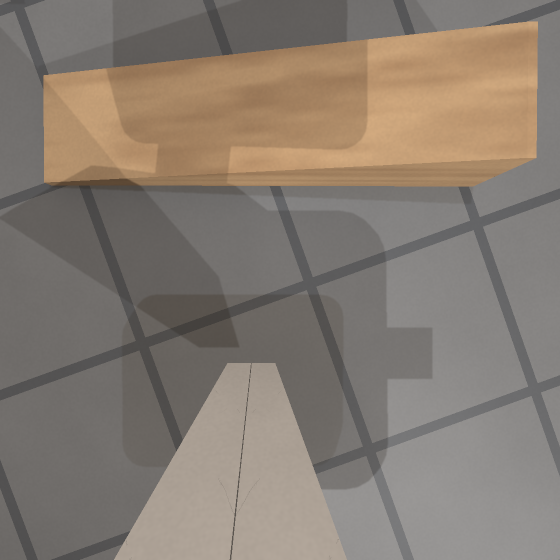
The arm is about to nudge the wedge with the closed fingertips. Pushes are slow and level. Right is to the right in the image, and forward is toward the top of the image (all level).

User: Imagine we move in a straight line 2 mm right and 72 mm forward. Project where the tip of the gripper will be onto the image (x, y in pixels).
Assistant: (259, 91)

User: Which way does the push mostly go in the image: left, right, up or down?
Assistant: up

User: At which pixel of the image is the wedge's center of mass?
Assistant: (322, 121)

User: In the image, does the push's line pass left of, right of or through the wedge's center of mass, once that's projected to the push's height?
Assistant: Left of it

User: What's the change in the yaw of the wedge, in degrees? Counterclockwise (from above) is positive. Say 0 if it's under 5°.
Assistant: -28

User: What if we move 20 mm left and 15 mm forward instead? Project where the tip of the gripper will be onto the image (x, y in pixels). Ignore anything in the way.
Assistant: (174, 320)

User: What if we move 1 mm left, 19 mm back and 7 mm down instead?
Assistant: (248, 441)
